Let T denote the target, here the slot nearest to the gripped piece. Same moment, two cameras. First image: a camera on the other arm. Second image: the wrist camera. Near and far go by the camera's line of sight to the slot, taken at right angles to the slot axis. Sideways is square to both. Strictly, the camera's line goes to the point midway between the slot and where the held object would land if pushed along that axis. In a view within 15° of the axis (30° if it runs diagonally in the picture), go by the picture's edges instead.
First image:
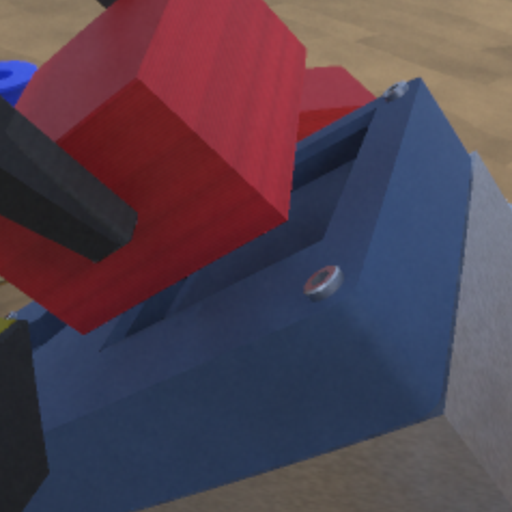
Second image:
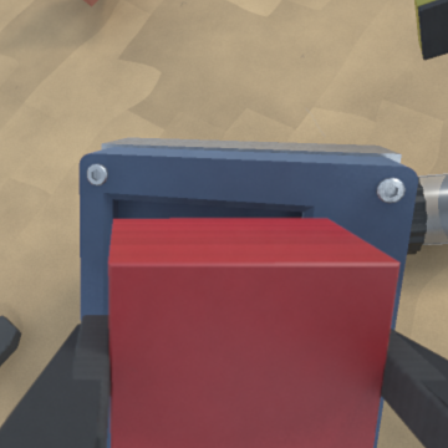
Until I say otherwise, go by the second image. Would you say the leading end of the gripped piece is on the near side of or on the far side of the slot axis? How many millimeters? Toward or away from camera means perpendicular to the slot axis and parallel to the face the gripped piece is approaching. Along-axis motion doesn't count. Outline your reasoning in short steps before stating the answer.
The second image: leading end at (215, 316), slot at (197, 297)
The first image: leading end at (197, 187), slot at (242, 222)
Let g be the gap along the axis, d the offset away from the second image's camera, and s the offset to the right in the second image
s ≈ 5.5 mm
In the second image it looks 2.7 mm out along the axis: 0.39 g + 0.92 d - 0.05 s = 2.7
In the first image it looks 10.2 mm out along the axis: 0.97 g + 0.19 d - 0.18 s = 10.2
Solving: g = 11.9 mm, d = -1.8 mm
Answer: 1.8 mm to the near side

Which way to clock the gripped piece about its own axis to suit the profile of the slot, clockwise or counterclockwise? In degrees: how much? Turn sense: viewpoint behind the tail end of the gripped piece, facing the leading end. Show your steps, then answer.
Across its leading end, its midline runs from (114, 316) to (316, 316)
Matched to the slot, that would run from (114, 314) to (316, 317)
So it's rolled about 1° counterclockwise
Answer: 1° clockwise

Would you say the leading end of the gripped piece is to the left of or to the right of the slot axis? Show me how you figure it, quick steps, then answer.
Leading end at (215, 316), slot at (197, 297)
Gap along the axis ≈ 12.0 mm
Pushed straight in, it lands at (220, 297)
Its miss has a component of 21.3 px right
Scale that way ≈ 3.87 px/mm
Offset = 21.3 / 3.87 = 5.5 mm
Answer: right

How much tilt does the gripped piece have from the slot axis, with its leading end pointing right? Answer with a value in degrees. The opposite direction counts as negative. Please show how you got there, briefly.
Leading end at (215, 316)
30 mm back along its center line: (243, 387)
If it were straight, that would be at (198, 381)
The difference has a component of 45.9 px right
At about 5.72 px/mm, that's 45.9 / 5.72 = 8.0 mm
Its tail end leans asin(8.0 / 30) = 15° that way, so its leading end points left
Answer: -15
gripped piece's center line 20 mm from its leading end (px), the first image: (120, 117)
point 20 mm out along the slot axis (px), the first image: (180, 141)
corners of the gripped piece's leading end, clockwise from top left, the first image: (137, 164), (308, 50), (289, 221), (84, 336)
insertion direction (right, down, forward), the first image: [0.54, 0.73, 0.41]
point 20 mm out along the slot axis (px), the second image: (185, 329)
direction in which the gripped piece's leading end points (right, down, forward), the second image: [0.01, -0.25, 0.97]
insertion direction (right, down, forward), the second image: [0.28, -0.23, 0.93]
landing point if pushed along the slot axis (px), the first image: (235, 236)
